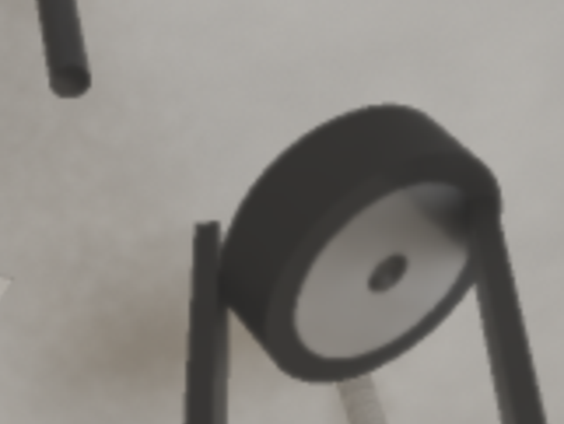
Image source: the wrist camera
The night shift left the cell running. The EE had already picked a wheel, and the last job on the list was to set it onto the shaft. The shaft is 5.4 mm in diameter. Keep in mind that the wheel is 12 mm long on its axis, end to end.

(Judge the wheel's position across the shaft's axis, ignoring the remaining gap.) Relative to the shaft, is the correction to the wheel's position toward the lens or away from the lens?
Toward the lens
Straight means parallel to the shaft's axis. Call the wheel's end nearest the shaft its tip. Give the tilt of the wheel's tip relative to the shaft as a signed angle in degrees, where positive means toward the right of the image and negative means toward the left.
-19.5°
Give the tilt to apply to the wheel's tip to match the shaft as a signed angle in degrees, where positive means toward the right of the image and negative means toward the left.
+19.5°
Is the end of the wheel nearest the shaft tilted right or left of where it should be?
left
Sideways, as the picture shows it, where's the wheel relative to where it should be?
Too far right
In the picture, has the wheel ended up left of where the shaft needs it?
No
